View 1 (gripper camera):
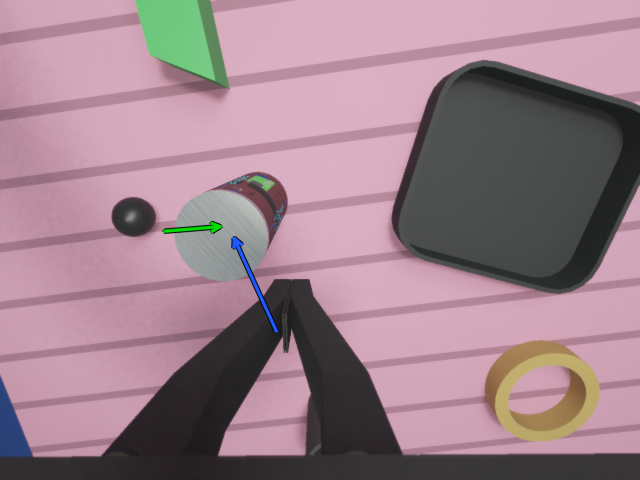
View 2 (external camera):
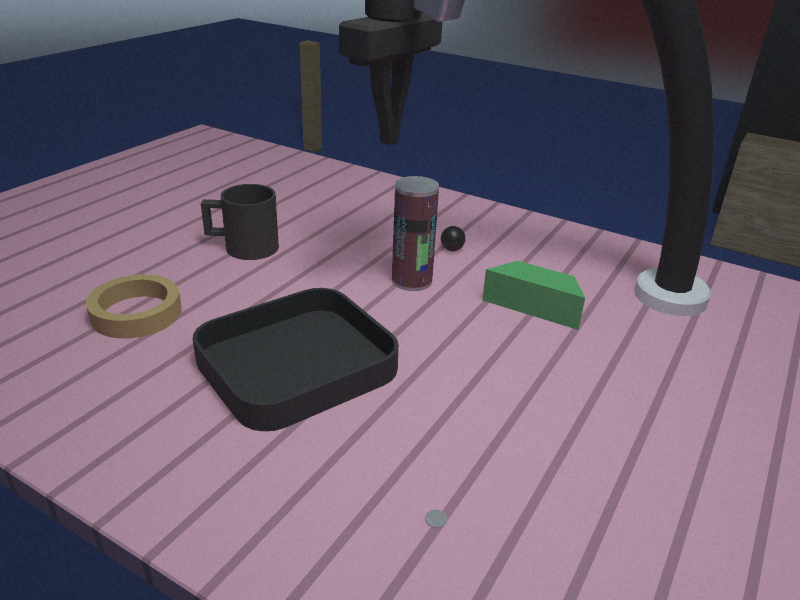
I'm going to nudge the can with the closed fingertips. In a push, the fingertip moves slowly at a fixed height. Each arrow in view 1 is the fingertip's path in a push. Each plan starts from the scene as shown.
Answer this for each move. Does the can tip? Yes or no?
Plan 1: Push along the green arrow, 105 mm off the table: Yes
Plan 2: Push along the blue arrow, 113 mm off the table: Yes
